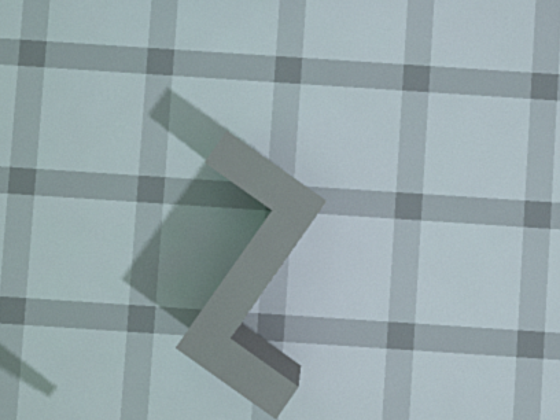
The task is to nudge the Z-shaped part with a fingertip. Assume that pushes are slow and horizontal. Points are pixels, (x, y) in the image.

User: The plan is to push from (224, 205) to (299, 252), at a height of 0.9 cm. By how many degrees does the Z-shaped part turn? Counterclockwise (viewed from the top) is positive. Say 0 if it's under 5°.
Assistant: -31
